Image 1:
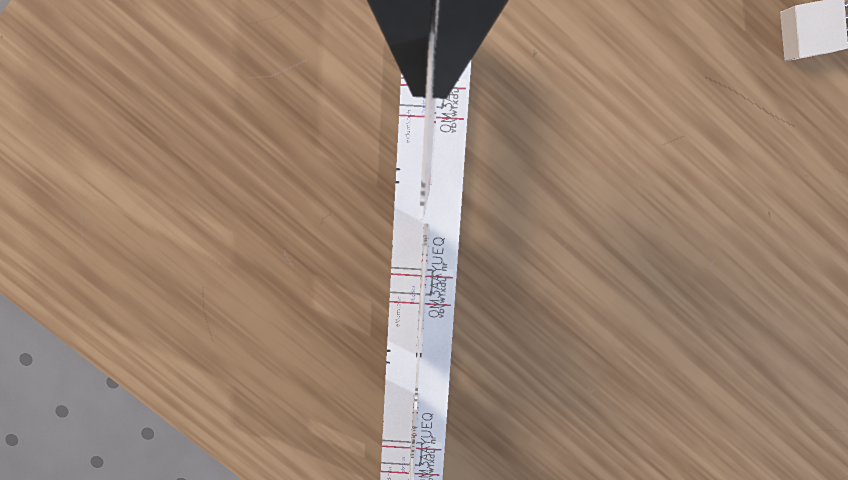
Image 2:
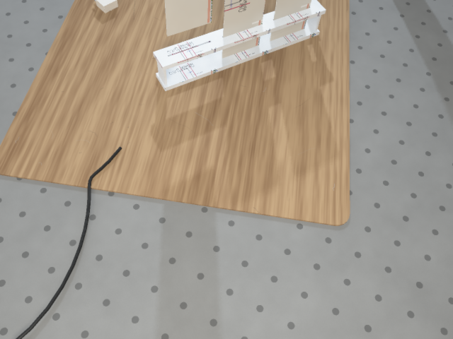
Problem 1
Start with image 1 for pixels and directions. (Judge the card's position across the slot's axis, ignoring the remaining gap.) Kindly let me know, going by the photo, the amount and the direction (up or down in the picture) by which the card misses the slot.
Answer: Down, 0.6 mm
